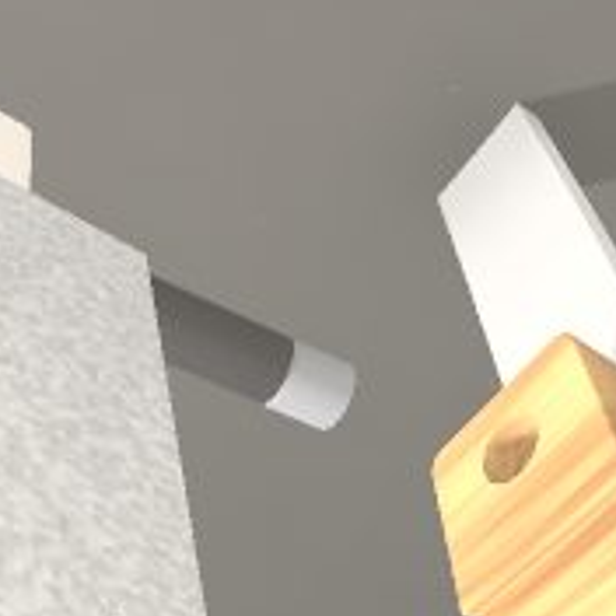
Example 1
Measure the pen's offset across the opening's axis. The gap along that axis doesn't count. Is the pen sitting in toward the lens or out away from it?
out
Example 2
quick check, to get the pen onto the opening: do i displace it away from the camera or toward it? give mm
toward the camera, 13.5 mm
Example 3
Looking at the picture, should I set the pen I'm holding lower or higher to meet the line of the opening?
higher
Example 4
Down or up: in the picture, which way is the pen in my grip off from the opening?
down
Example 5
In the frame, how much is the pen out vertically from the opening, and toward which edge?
5.9 mm, toward the bottom edge
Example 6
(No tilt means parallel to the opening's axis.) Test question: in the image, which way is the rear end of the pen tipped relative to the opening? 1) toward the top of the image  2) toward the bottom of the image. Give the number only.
2
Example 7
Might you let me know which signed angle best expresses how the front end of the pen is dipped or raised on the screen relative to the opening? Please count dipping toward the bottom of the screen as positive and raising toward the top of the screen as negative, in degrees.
-5°
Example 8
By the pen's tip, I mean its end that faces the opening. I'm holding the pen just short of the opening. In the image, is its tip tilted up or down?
Up
